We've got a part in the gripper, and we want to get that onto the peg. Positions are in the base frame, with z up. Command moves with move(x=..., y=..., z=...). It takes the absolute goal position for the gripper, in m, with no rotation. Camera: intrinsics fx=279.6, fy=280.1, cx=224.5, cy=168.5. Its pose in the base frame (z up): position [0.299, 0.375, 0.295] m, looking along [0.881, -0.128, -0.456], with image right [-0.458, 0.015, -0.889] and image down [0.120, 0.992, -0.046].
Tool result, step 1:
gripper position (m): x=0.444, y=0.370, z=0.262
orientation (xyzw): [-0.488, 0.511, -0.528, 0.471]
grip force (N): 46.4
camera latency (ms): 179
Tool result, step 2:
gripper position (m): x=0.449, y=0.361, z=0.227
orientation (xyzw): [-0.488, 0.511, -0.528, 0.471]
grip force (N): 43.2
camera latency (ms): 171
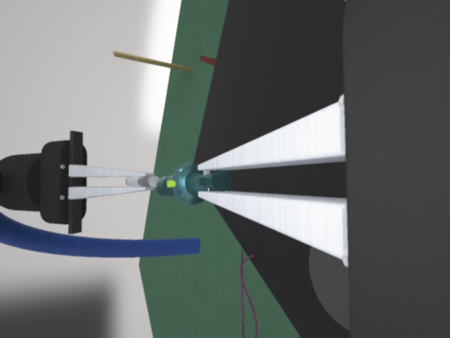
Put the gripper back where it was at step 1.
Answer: move(x=0.444, y=0.370, z=0.262)
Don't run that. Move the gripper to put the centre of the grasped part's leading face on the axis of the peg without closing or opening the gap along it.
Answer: move(x=0.449, y=0.357, z=0.229)
